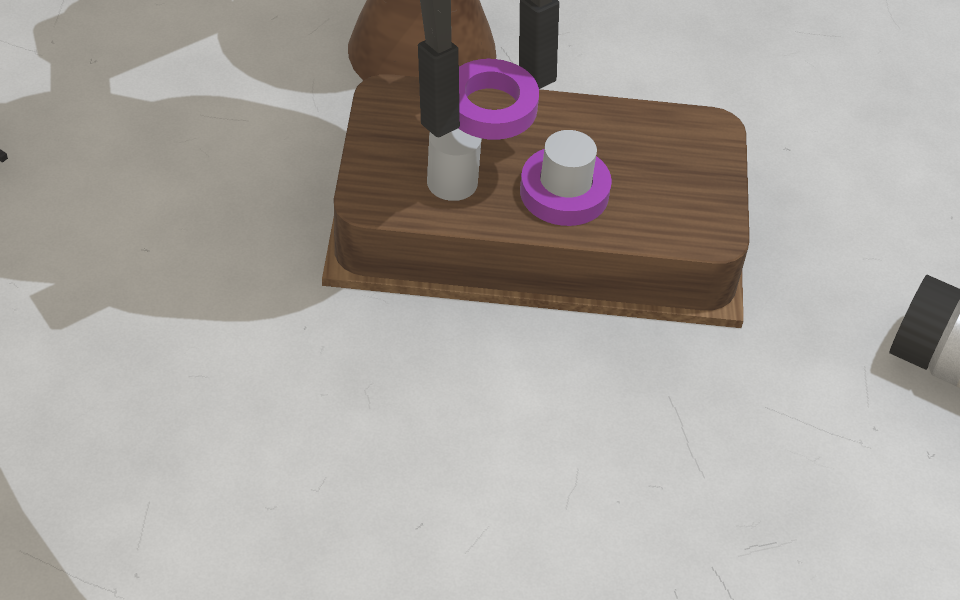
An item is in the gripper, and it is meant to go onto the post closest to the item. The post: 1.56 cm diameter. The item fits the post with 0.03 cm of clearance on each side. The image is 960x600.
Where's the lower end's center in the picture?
(490, 107)
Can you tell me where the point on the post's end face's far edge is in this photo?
(456, 118)
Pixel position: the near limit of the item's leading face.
(488, 140)
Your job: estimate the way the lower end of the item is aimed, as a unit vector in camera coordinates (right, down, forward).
[-0.06, 0.63, 0.77]
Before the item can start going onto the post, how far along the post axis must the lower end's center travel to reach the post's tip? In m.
0.009 m
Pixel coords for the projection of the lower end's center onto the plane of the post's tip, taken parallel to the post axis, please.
(489, 129)
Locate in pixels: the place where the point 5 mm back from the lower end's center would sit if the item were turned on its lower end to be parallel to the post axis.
(492, 94)
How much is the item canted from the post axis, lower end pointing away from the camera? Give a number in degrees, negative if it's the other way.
0
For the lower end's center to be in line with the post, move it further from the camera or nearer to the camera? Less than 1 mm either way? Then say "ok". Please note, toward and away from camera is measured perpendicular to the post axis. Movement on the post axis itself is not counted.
Nearer
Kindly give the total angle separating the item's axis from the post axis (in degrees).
0 degrees
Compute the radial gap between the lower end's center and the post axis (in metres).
0.011 m
